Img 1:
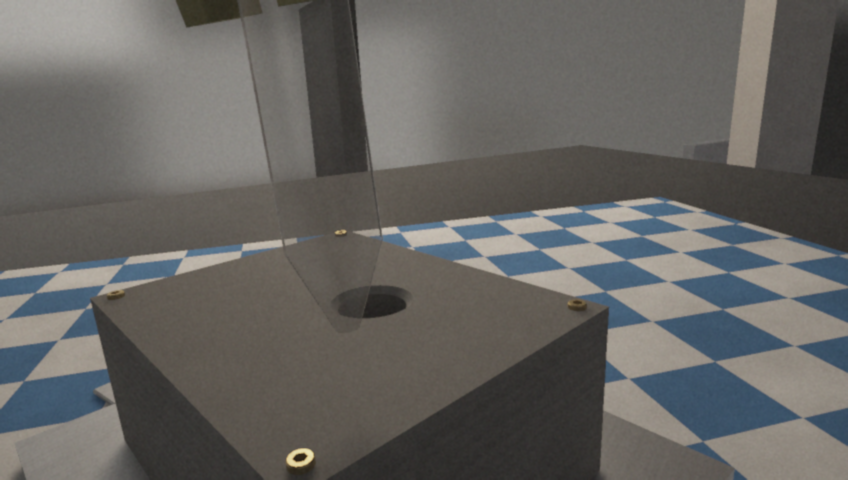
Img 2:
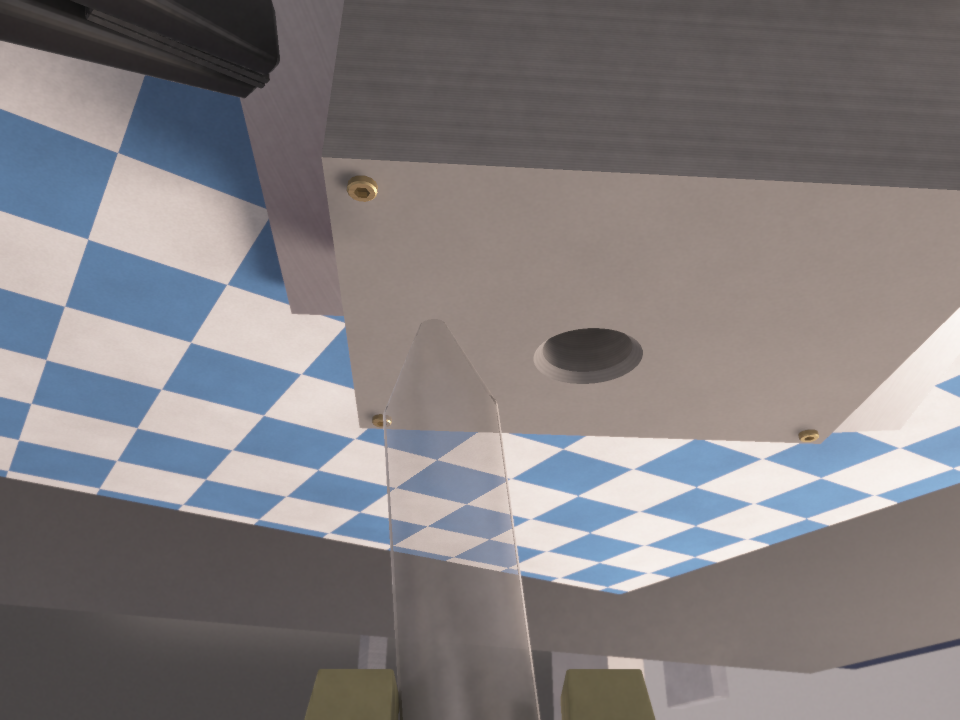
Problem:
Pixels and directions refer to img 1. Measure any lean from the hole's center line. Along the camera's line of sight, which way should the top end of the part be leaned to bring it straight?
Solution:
Toward the camera
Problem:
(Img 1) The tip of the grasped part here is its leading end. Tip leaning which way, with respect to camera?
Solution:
Toward the camera.
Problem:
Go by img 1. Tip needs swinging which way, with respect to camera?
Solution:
Away from the camera.
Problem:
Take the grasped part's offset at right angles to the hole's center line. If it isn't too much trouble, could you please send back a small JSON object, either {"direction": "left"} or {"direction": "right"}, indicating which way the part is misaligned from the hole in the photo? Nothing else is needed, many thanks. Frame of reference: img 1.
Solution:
{"direction": "left"}
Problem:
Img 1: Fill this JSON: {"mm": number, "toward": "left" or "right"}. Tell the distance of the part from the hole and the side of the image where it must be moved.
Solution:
{"mm": 5.7, "toward": "right"}
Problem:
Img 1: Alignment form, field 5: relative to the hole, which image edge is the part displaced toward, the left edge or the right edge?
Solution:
Left edge
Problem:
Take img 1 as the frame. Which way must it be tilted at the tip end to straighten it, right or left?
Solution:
left
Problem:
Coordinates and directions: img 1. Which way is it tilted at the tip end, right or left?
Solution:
right
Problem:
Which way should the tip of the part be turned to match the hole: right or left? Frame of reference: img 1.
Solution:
Left
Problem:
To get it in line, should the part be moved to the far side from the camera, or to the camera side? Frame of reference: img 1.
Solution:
To the far side from the camera, 41.9 mm.
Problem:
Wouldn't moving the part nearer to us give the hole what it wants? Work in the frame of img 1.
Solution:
No
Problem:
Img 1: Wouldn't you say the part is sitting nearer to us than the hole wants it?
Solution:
Yes
